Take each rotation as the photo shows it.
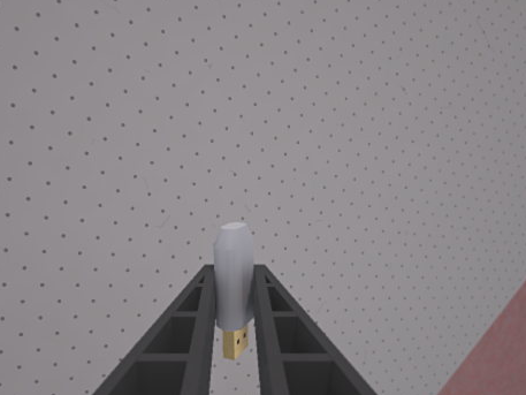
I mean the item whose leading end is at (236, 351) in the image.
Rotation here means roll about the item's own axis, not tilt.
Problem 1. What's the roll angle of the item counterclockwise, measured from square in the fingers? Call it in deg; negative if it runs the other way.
-26.0
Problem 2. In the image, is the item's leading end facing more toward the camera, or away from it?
away
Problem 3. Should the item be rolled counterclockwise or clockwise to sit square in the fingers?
counterclockwise
